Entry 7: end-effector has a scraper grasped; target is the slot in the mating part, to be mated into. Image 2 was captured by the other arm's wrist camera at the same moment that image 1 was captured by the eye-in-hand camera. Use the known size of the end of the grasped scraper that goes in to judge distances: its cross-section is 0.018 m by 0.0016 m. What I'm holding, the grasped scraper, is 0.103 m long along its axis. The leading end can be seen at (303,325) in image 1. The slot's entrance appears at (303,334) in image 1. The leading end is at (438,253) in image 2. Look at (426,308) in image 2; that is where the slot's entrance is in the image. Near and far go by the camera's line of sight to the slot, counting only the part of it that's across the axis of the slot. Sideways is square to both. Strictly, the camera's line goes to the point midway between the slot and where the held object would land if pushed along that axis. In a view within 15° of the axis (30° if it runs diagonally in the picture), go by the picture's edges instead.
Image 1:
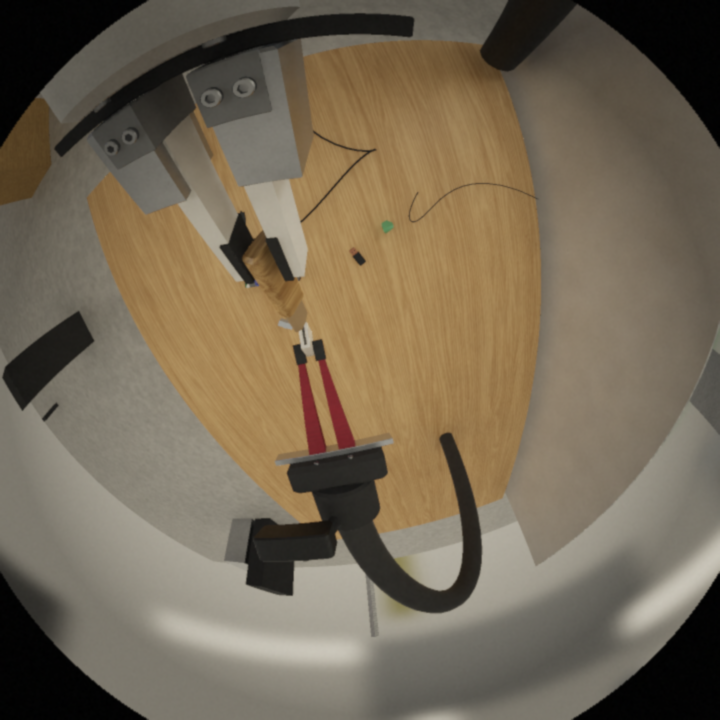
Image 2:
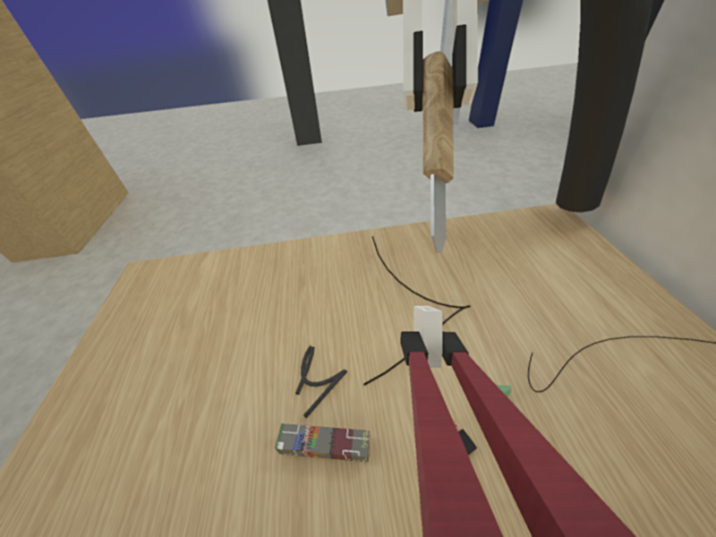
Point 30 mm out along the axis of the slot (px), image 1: (296,322)
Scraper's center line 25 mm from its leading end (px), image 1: (296,312)
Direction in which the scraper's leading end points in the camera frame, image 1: [0.00, 0.25, 0.97]
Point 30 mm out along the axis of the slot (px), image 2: (427,252)
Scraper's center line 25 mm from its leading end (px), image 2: (438,205)
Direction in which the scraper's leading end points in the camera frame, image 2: [-0.01, 1.00, -0.04]
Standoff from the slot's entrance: 29.3 mm
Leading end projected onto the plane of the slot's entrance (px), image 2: (438,309)
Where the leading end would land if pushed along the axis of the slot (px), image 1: (310,337)

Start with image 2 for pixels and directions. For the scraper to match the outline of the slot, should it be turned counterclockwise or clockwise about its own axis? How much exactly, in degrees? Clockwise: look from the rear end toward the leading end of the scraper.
36 degrees counterclockwise

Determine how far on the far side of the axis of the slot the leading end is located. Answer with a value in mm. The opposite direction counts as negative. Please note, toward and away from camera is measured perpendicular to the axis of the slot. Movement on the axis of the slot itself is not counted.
-2.8

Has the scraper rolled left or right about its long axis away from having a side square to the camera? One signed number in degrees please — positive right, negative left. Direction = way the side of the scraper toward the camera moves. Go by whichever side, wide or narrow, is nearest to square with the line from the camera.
-20

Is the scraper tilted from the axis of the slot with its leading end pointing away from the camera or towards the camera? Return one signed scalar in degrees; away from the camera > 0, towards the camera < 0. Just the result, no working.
0

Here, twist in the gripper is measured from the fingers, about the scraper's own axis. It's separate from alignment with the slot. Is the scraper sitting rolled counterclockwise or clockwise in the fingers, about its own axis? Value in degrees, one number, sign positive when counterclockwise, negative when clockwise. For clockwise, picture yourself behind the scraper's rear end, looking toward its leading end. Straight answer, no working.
-24
